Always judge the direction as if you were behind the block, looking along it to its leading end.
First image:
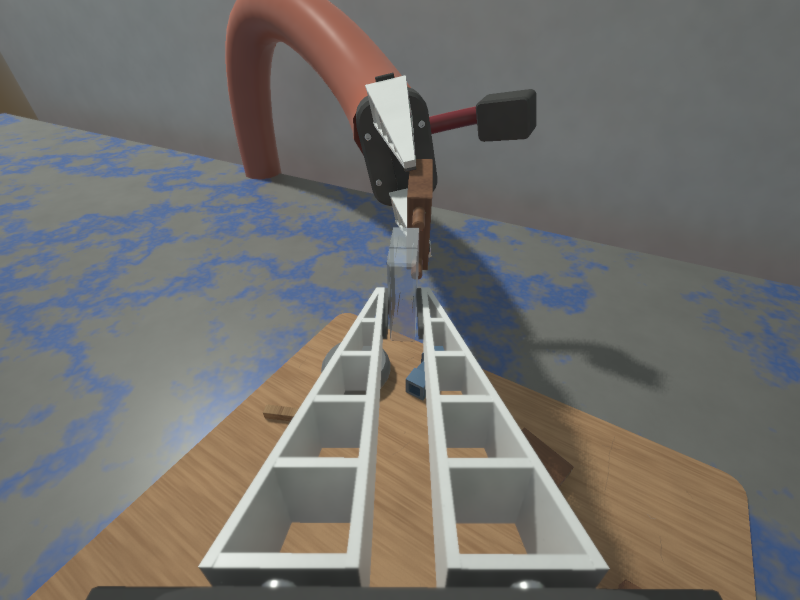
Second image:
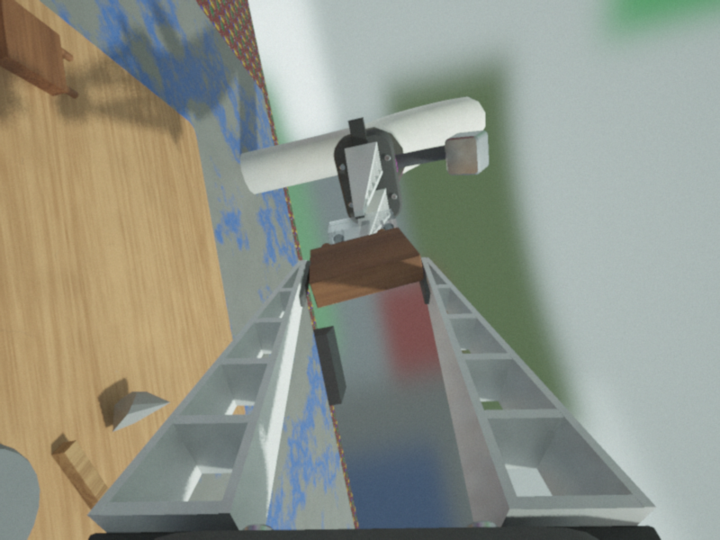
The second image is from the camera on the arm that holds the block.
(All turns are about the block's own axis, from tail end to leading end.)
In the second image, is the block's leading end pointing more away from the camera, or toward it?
away
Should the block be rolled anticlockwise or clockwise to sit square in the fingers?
clockwise
